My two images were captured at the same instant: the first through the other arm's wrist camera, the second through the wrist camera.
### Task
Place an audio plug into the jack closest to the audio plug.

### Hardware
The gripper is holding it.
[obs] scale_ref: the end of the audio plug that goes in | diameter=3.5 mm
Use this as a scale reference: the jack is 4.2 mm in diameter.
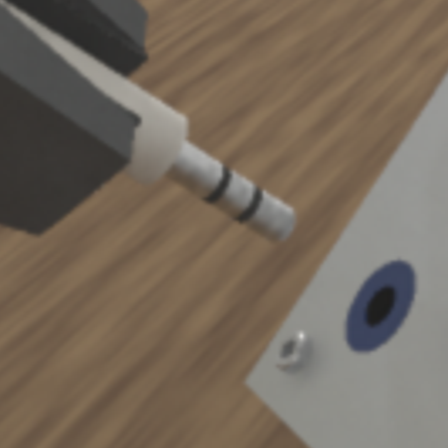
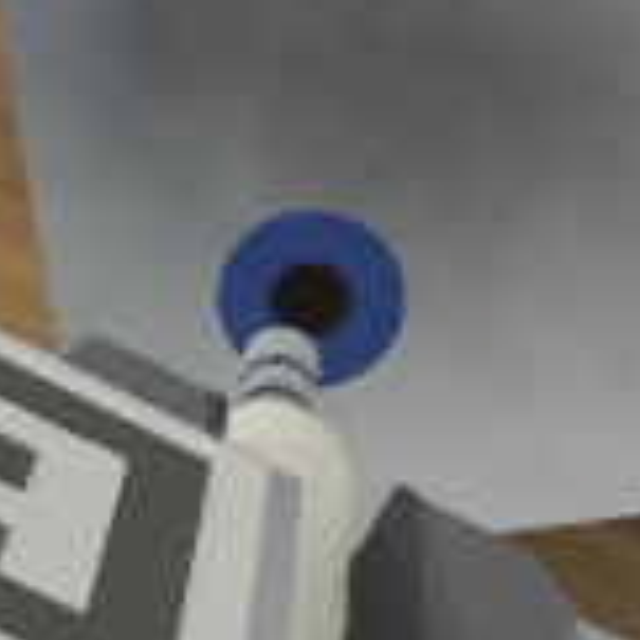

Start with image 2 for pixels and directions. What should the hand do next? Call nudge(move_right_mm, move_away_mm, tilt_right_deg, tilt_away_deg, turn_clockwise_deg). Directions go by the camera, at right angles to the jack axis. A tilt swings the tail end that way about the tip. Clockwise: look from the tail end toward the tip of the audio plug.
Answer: nudge(1.3, 1.4, 2, 1, 0)
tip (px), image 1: (285, 228)
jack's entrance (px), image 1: (380, 306)
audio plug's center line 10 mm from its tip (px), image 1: (198, 173)
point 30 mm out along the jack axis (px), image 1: (118, 150)
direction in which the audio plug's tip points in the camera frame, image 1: [0.71, 0.45, 0.54]
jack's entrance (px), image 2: (311, 300)
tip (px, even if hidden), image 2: (281, 359)
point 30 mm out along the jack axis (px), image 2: (305, 564)
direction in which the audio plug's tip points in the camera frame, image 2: [0.03, -0.25, 0.97]
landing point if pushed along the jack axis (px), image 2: (286, 273)
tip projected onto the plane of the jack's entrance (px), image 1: (385, 288)
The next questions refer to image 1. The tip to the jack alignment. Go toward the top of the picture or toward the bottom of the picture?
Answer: down
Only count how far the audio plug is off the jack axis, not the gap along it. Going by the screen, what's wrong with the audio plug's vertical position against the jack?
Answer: It's high
